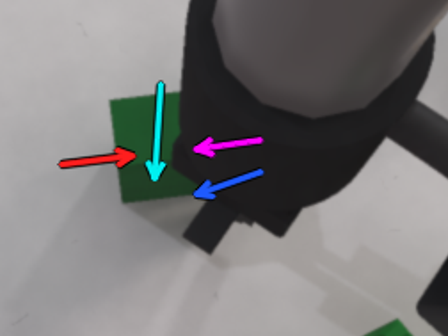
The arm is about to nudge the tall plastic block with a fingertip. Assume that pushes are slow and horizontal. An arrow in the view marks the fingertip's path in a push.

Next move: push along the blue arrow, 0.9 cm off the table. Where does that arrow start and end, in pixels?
From (260, 172) to (197, 194)

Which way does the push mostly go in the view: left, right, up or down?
left

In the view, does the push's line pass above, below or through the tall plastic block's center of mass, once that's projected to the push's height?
Below it

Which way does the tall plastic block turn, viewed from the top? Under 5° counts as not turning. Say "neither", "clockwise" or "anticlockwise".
clockwise
